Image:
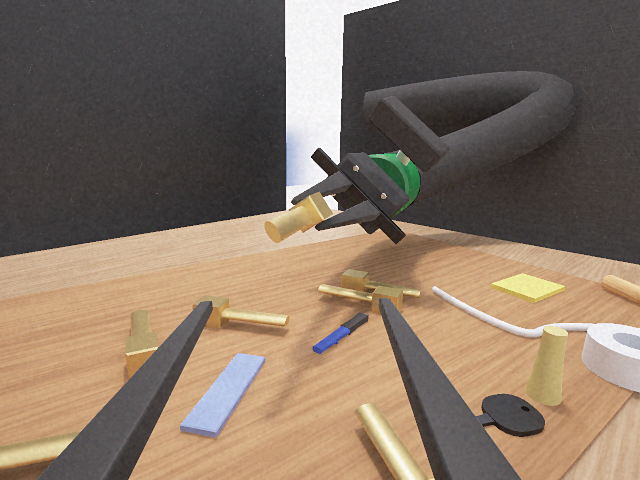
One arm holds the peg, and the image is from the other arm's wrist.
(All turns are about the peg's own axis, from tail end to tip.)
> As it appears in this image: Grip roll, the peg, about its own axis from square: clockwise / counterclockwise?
Clockwise
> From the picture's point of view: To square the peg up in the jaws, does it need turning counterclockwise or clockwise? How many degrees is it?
Counterclockwise, 14°
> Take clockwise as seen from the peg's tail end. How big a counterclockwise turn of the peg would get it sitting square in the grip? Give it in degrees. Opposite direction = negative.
-14
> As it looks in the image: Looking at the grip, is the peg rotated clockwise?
Yes
